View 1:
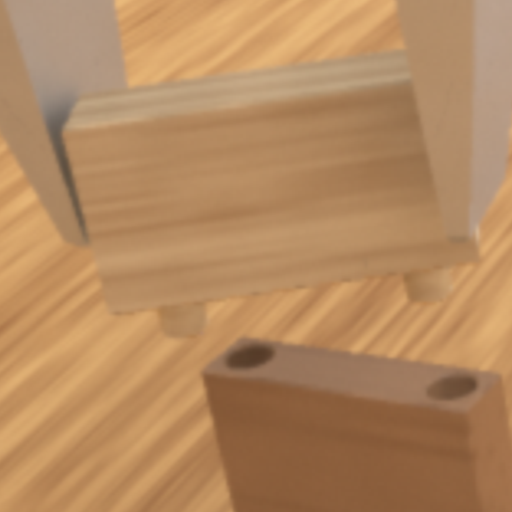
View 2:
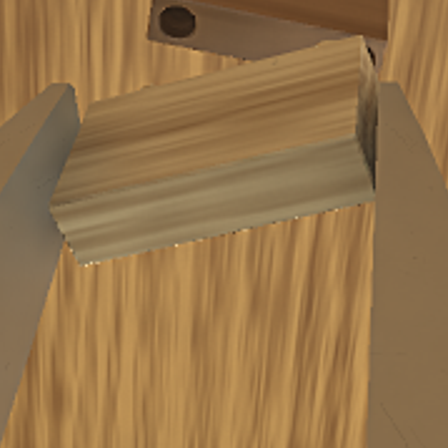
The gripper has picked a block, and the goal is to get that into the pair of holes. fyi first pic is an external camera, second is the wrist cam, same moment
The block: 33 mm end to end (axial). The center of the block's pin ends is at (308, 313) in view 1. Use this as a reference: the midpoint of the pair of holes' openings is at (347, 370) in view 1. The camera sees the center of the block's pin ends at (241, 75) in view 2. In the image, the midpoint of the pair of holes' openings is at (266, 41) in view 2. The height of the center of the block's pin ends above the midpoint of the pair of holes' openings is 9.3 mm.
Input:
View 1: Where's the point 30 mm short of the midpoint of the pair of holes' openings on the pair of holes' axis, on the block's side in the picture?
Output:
(307, 167)
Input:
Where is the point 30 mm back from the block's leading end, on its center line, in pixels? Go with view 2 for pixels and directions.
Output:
(214, 191)
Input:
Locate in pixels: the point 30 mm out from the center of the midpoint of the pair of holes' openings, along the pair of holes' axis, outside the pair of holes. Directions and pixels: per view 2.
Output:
(245, 146)
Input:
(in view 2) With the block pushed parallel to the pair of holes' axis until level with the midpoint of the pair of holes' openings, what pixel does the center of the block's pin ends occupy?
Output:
(247, 46)
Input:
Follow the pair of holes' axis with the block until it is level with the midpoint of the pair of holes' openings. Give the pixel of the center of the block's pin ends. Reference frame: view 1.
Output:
(321, 374)
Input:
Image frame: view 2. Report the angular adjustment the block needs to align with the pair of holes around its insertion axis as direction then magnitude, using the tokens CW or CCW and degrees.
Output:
CW 30
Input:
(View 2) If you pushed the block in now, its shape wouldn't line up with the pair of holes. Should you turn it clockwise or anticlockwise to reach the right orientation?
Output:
Turn it clockwise.
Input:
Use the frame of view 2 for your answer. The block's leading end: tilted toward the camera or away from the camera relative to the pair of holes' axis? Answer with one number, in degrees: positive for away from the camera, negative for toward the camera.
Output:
0
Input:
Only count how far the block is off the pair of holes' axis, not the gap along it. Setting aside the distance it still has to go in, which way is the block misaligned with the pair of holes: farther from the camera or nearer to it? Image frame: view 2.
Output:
Farther
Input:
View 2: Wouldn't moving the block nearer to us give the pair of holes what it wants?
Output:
Yes
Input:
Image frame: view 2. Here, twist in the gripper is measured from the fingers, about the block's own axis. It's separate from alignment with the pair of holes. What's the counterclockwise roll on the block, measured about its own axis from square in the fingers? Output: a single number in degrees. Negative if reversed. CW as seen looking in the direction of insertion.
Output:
+16
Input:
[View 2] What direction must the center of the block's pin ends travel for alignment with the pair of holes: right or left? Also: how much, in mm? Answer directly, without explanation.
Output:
Right, 3.1 mm
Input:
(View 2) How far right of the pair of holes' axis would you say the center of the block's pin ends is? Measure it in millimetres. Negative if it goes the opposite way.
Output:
-3.1
